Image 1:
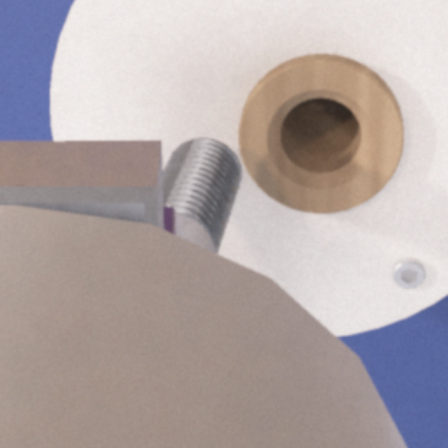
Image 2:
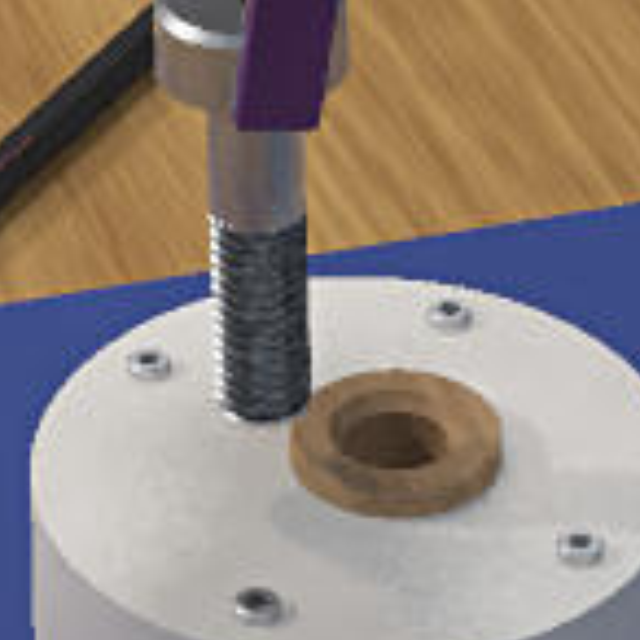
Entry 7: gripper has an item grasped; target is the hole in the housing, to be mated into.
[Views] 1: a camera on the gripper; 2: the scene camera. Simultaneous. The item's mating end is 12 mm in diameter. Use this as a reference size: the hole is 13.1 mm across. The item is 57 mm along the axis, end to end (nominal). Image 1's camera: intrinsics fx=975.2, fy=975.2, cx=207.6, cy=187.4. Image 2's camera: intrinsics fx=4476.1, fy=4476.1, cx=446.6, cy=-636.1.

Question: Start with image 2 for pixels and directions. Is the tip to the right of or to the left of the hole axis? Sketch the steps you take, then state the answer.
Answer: Tip at (264, 402), hole at (396, 428)
Gap along the axis ≈ 8.6 mm
Pushed straight in, it lands at (264, 461)
Its miss has a component of 131.4 px to the left
Scale that way ≈ 8.09 px/mm
Offset = 131.4 / 8.09 = 16.2 mm
Answer: Left
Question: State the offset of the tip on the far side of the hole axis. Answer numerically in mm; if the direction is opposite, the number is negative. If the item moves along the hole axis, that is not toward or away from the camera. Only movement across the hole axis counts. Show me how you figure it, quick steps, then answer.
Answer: Image 2: tip at (264, 402), hole at (396, 428)
Image 1: tip at (205, 171), hole at (320, 140)
Let g be the gap along the axis, d the offset away from image 2's camera, and s the offset to the right in image 2
s ≈ -16.2 mm
In image 2 it looks 2.9 mm out along the axis: 0.82 g + 0.57 d + 0.01 s = 2.9
In image 1 it looks 5.8 mm out along the axis: 0.36 g - 0.9 d + 0.23 s = 5.8
Solving: g = 8.7 mm, d = -7.1 mm
Answer: -7.1
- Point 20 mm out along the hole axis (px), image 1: (317, 191)
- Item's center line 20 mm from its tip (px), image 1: (181, 226)
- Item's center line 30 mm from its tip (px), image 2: (256, 189)
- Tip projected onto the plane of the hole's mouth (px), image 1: (211, 150)
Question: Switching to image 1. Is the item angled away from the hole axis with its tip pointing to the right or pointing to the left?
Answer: Right
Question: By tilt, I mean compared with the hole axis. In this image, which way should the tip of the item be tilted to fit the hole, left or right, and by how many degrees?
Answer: Left, 2 degrees
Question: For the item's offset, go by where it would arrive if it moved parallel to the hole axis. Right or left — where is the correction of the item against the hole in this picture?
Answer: Right
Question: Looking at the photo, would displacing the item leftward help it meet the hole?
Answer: No
